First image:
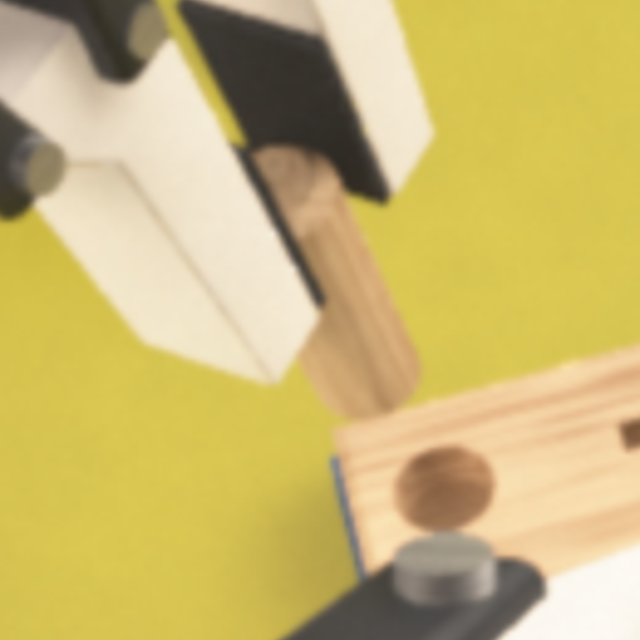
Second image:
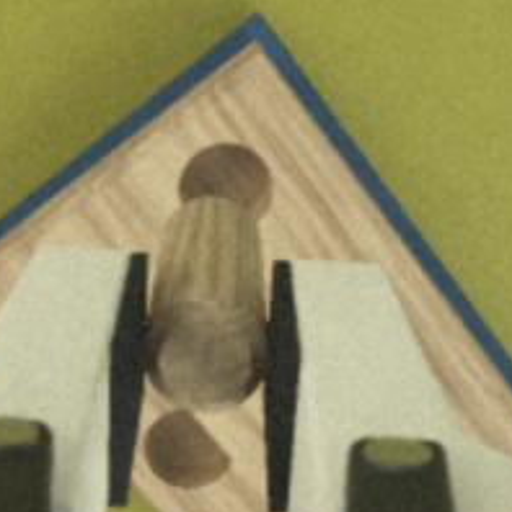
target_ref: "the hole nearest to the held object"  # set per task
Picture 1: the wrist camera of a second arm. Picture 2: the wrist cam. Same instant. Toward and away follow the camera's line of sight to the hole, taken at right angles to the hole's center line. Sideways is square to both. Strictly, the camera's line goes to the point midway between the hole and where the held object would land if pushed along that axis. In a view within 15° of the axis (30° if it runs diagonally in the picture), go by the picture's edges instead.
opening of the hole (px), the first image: (444, 488)
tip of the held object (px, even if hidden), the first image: (372, 383)
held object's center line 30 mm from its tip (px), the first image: (299, 239)
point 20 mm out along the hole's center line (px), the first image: (411, 409)
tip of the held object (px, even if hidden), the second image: (211, 242)
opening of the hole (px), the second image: (226, 189)
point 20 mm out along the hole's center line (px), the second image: (231, 229)
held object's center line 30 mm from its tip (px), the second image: (207, 327)
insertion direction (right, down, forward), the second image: [-0.03, -0.43, 0.90]
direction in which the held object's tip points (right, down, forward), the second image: [0.01, -0.43, 0.90]
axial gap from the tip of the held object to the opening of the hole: 29.6 mm
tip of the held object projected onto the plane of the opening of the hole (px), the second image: (205, 180)
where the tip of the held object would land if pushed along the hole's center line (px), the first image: (425, 503)
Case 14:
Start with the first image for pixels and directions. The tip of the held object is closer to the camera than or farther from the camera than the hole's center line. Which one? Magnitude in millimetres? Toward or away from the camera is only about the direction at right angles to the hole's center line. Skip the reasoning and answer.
closer, 1.2 mm
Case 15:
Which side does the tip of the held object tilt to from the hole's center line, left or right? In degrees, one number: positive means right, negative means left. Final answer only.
+2
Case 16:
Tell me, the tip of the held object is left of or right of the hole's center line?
left
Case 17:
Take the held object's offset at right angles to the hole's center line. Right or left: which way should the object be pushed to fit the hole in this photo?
It should be pushed to the right.
